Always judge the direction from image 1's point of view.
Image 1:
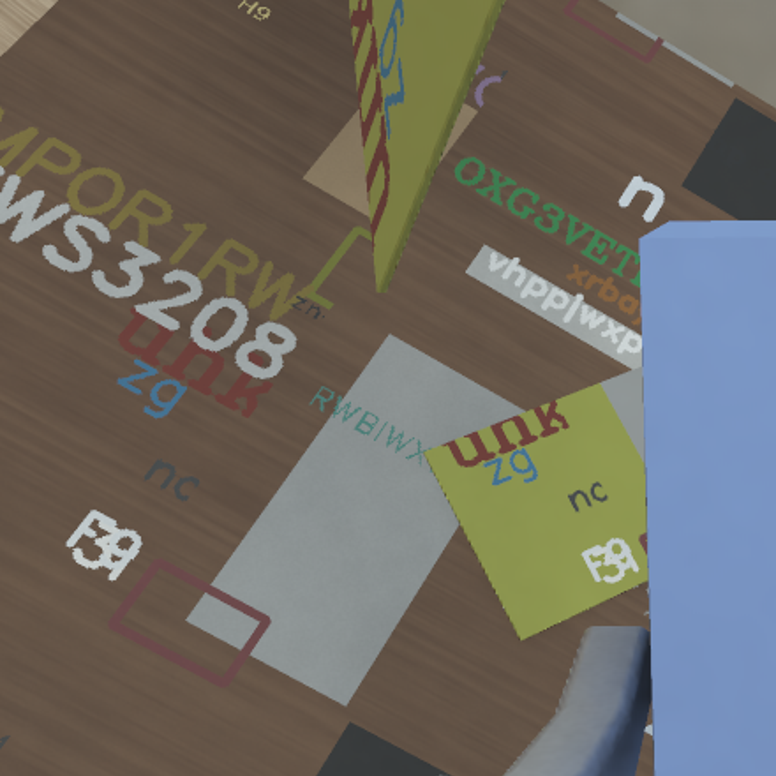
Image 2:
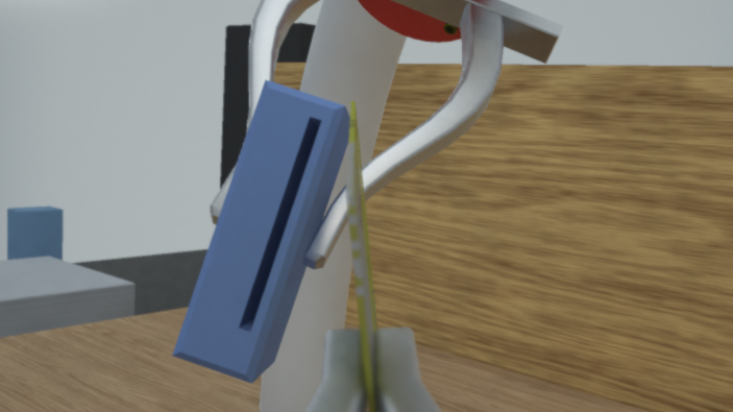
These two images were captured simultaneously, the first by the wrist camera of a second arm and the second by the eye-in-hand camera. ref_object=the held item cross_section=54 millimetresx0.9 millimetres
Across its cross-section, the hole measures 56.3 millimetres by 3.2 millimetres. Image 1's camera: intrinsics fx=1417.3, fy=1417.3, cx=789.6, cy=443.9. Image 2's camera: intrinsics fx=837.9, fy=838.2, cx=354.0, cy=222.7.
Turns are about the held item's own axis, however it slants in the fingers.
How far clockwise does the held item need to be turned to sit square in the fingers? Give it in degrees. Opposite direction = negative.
-3.5
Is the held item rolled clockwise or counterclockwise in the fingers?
clockwise
